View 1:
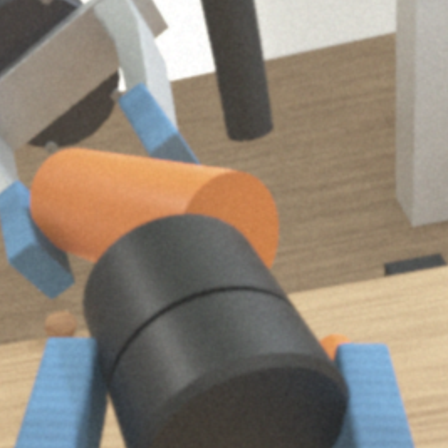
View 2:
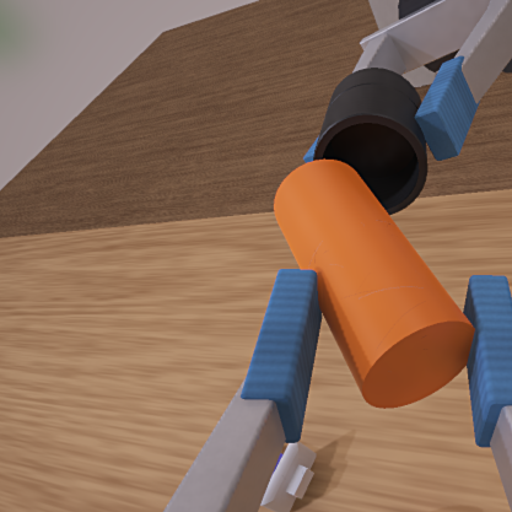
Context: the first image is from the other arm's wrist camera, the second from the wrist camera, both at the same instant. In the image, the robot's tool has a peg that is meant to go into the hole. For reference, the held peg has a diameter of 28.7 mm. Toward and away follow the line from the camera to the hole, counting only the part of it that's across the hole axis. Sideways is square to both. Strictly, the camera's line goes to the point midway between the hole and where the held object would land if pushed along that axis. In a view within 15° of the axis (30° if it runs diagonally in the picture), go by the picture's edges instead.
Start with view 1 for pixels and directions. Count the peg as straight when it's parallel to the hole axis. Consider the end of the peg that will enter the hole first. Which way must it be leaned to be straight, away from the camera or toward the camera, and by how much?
Away from the camera, 6°
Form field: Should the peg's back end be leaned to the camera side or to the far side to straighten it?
The back end should be leaned 6° to the camera side.
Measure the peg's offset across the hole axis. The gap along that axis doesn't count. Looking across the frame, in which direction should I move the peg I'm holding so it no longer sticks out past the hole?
To the left.
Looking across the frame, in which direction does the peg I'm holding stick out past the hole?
To the right.
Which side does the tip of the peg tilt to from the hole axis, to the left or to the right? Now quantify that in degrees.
26° right
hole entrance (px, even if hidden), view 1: (174, 295)
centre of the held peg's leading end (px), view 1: (230, 242)
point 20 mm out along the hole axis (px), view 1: (147, 242)
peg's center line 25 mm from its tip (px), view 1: (162, 224)
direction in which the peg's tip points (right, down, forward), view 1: [0.64, 0.33, -0.70]
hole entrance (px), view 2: (370, 170)
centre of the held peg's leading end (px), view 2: (320, 202)
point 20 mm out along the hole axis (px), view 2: (366, 205)
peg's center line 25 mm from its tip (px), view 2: (351, 251)
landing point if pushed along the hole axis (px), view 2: (324, 184)
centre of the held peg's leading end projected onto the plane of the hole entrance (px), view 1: (248, 269)
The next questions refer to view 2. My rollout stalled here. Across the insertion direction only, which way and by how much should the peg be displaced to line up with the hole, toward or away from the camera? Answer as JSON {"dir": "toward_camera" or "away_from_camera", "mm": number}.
{"dir": "toward_camera", "mm": 8.6}
